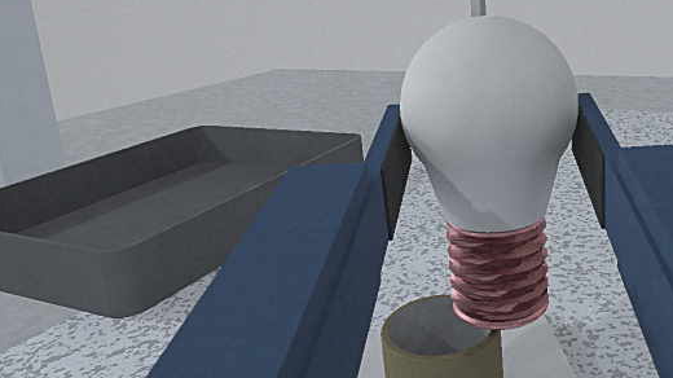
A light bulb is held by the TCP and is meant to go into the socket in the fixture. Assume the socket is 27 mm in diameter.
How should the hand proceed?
Shift the light bulb 16 mm left and 3 mm to the near side. Then push it straight in.
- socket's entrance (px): (440, 324)
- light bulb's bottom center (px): (500, 305)
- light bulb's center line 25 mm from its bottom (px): (495, 215)
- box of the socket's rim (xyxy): [388, 297, 492, 355]
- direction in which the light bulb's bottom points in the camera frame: [0.06, 0.98, 0.19]
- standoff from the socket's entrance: 2 mm
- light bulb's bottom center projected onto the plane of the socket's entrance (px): (501, 312)
